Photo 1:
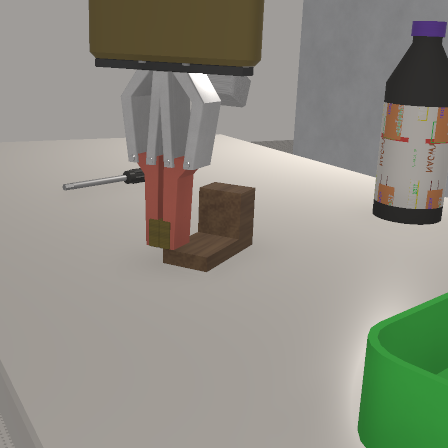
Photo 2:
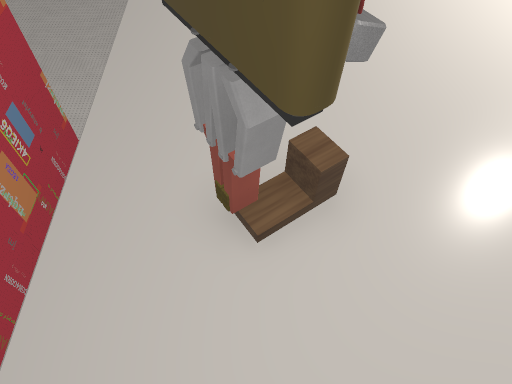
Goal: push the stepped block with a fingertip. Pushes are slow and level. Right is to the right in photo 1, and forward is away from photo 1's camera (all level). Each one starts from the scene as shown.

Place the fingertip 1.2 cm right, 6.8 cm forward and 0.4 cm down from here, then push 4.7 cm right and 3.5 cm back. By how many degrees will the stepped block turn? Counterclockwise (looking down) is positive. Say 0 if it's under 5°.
-52

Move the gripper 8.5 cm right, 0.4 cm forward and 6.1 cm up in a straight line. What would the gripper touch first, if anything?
Nothing

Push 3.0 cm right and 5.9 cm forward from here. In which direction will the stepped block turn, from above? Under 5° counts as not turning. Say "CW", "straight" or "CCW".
CW

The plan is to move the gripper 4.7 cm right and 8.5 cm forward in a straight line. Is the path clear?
No

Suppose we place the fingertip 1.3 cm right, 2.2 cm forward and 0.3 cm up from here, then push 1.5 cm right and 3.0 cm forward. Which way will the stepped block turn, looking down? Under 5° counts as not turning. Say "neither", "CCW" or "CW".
CW

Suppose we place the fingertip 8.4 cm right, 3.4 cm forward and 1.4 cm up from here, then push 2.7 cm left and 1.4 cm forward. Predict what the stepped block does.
It slides, and turns counterclockwise by about 15° (seen from above).

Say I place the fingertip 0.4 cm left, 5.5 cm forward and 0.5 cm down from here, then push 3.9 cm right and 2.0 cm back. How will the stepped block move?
It slides along with almost no turn.

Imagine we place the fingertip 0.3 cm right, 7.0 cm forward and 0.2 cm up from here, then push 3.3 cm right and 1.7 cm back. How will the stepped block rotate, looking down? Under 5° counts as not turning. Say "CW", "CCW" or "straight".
CW

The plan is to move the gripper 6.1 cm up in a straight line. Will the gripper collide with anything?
No.

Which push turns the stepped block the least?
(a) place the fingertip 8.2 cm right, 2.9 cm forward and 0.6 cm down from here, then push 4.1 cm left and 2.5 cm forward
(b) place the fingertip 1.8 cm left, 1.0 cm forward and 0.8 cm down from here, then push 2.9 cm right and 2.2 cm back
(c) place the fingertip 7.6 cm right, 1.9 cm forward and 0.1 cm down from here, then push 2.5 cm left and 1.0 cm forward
(c)

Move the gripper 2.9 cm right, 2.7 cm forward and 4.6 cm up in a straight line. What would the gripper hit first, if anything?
Nothing
